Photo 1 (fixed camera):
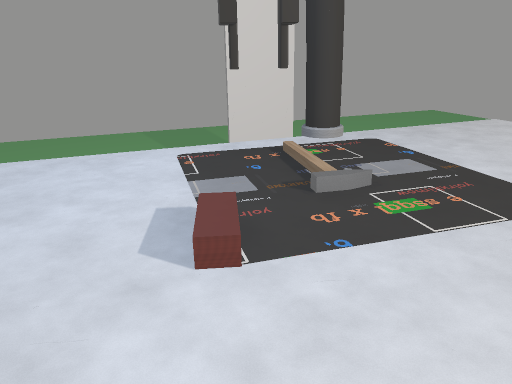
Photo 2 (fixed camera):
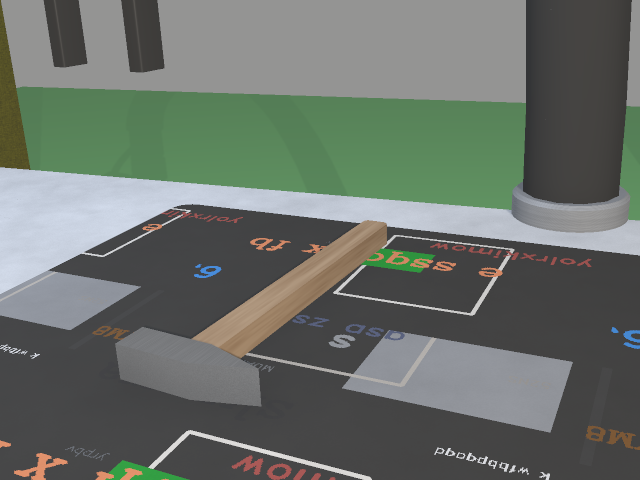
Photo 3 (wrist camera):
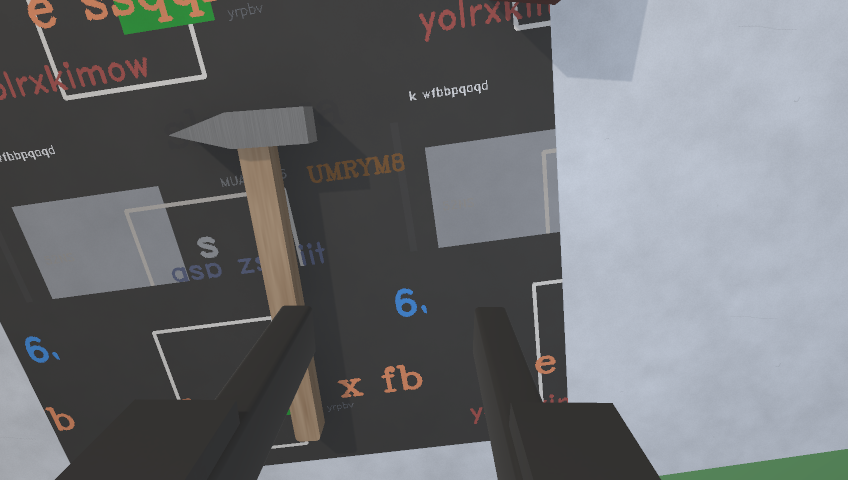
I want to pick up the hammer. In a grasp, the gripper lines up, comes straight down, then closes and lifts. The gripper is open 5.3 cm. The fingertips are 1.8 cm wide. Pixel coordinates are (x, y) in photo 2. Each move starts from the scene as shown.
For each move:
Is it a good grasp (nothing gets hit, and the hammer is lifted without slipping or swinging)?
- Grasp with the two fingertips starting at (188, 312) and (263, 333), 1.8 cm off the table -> No.
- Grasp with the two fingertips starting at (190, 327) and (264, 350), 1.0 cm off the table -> Yes.
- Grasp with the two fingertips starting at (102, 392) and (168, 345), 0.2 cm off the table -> Yes.
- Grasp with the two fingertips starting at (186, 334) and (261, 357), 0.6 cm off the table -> Yes.
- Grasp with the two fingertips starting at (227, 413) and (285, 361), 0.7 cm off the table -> Yes.
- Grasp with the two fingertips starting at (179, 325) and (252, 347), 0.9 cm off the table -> Yes.
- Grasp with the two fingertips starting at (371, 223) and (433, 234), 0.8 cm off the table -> No.
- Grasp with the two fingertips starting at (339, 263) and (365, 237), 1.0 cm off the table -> No.
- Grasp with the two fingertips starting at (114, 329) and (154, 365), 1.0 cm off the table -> No.
